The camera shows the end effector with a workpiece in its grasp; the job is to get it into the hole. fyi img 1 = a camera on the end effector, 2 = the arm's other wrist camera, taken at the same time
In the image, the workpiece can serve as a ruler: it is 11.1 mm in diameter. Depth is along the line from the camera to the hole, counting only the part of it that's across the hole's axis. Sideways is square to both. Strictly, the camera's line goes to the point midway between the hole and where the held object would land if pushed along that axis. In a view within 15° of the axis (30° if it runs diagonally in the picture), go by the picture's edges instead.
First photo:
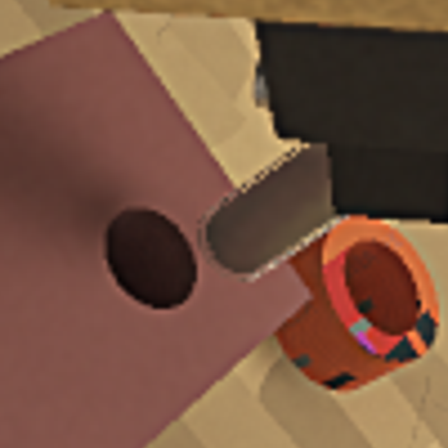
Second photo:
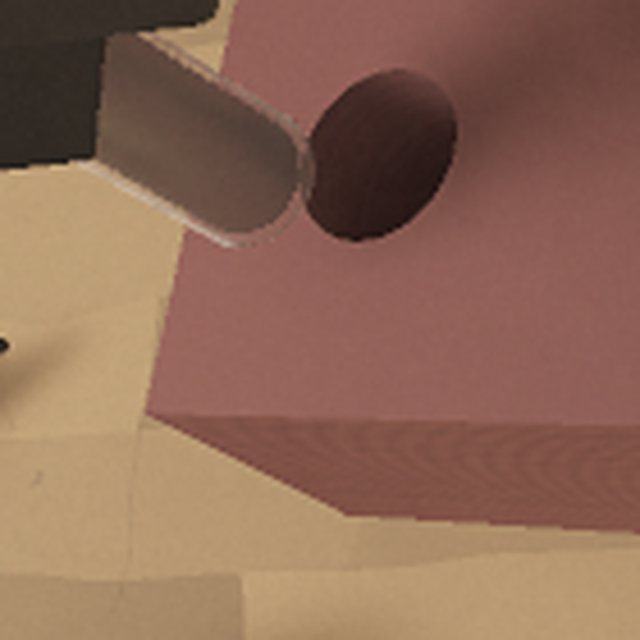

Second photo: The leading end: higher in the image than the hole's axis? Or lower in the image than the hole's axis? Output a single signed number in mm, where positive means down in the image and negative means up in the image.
+6.9

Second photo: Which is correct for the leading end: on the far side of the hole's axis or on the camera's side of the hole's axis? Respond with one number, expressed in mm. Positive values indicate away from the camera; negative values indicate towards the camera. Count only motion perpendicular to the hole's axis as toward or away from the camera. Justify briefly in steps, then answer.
The second photo: leading end at (261, 184), hole at (376, 154)
The first photo: leading end at (227, 246), hole at (151, 257)
Let g be the gap along the axis, d the offset away from the second photo's camera, and s the offset downward in the second photo
s ≈ 6.9 mm
In the second photo it looks 5.9 mm out along the axis: 0.68 g + 0.73 d - 0.02 s = 5.9
In the first photo it looks 9.0 mm out along the axis: 0.68 g - 0.35 d + 0.64 s = 9.0
Solving: g = 7.4 mm, d = 1.3 mm
So: +1.3
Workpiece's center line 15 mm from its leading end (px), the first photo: (300, 196)
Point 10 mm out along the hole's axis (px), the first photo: (196, 226)
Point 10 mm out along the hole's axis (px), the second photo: (300, 102)
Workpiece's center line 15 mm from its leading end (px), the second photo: (138, 111)
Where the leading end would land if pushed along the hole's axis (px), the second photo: (317, 220)
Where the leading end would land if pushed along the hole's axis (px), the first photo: (194, 268)
